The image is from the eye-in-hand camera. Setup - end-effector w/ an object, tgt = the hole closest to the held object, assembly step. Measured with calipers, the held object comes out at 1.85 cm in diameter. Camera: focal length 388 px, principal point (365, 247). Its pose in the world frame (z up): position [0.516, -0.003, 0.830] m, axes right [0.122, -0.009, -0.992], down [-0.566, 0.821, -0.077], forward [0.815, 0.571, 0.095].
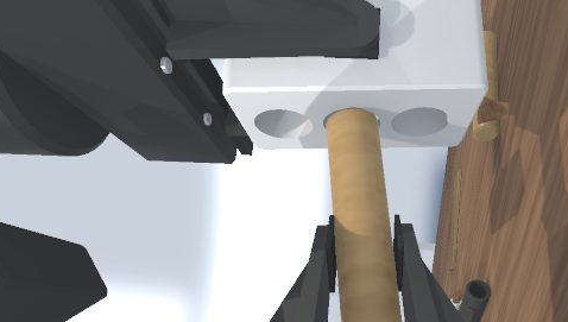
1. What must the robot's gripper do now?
Swing the object's tail end 4° left and 6° away from the camera, pivoting on its tip. Shift the object 4 mm away from the camera. Then guide it straight in.
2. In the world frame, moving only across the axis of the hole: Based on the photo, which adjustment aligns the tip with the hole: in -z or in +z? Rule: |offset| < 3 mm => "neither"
neither
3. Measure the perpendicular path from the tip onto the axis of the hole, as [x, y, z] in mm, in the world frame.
[2.9, 3.0, 0.4]
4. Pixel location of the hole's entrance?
(351, 124)
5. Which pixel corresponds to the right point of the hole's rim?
(380, 124)
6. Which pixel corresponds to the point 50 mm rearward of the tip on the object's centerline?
(364, 254)
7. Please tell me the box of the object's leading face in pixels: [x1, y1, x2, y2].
[331, 107, 372, 132]
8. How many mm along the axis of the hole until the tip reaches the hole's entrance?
1 mm
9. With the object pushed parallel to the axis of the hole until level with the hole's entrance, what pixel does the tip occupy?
(351, 118)
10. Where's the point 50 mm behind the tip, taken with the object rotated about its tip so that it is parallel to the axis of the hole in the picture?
(353, 258)
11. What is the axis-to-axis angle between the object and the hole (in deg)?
7°
